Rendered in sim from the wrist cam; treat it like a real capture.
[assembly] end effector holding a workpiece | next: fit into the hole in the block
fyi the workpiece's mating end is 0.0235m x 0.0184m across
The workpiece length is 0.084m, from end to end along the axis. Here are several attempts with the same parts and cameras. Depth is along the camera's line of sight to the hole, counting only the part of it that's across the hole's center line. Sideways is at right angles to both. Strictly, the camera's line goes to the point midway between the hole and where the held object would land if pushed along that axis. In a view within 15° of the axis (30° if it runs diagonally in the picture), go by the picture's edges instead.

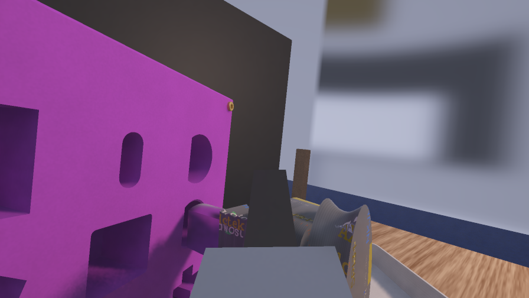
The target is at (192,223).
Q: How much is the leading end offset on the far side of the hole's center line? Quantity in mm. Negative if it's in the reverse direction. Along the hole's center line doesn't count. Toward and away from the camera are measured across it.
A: 0.0

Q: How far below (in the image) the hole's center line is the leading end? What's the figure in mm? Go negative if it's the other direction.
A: 0.3

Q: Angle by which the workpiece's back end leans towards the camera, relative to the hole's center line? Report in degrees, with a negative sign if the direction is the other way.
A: 19

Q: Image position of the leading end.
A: (197,225)

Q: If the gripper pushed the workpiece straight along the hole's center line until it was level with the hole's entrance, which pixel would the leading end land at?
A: (192,223)

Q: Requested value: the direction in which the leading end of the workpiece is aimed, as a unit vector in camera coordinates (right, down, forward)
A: [-0.81, -0.04, 0.59]

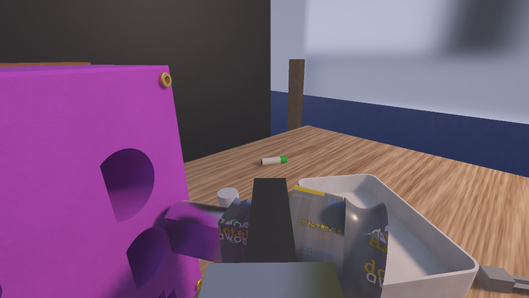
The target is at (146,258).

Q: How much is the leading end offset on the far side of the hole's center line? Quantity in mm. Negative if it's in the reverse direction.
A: 5.2

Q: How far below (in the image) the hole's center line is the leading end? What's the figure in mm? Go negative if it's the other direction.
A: -15.3

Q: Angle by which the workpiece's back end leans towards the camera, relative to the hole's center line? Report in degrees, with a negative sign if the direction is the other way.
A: 0

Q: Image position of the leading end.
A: (177,225)

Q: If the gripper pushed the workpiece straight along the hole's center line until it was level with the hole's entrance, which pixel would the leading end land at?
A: (168,223)

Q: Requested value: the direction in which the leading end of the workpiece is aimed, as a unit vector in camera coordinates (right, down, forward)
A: [-0.97, -0.10, 0.24]

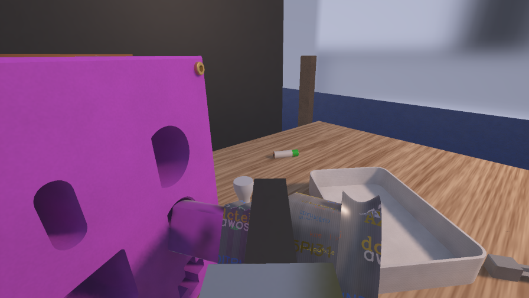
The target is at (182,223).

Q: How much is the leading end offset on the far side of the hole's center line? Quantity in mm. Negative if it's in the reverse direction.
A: -2.7

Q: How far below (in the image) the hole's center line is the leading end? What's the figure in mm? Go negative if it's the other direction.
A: 0.8

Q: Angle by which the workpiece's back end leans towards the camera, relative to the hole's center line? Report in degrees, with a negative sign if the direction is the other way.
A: 1

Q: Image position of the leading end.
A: (179,224)

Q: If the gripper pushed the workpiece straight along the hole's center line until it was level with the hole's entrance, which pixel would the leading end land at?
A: (178,224)

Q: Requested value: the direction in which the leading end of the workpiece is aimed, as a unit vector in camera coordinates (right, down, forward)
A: [-0.95, -0.09, 0.30]

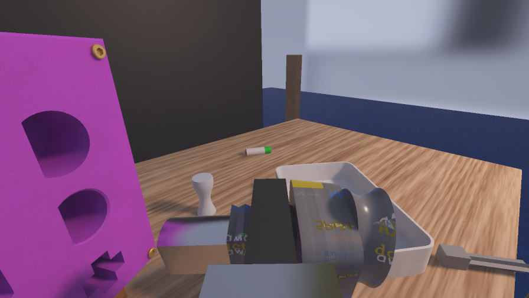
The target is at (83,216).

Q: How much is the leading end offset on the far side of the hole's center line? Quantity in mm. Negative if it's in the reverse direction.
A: 3.5

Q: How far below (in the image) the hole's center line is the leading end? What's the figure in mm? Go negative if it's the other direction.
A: 3.7

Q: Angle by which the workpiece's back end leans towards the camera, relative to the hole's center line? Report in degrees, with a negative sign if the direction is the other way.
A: -11

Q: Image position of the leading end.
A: (168,246)

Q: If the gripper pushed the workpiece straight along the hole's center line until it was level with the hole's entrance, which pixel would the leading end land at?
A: (86,226)

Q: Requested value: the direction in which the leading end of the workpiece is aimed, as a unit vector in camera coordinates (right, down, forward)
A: [-1.00, 0.02, -0.02]

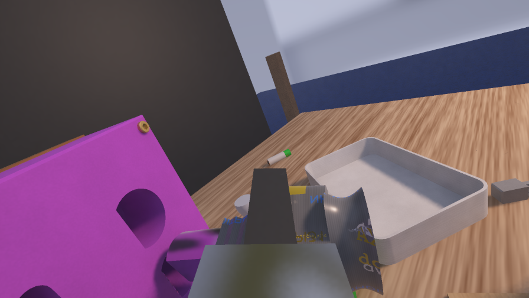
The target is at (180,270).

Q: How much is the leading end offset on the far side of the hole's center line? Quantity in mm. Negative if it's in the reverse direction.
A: -7.8

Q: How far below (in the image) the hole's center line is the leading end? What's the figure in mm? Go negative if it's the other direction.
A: -5.7

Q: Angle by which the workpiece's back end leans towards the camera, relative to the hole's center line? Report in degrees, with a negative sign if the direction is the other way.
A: -2

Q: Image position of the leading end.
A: (183,257)

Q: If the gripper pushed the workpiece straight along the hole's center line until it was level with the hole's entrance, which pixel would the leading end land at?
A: (170,259)

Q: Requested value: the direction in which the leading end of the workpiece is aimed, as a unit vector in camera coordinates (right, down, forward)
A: [-0.94, 0.19, 0.28]
